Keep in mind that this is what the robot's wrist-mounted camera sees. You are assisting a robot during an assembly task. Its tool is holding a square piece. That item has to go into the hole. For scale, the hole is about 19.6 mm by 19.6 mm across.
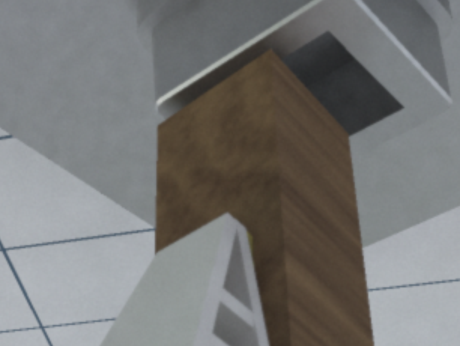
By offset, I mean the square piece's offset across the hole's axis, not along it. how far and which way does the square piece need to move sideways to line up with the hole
6.8 mm right

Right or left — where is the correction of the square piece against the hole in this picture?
Right

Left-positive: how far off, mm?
6.8 mm

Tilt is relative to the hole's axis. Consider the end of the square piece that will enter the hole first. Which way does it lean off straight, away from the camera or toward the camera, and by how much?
Away from the camera, 9°

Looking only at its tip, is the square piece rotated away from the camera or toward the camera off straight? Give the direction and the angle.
Away from the camera, 9°

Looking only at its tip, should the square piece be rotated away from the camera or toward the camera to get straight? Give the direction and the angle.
Toward the camera, 9°
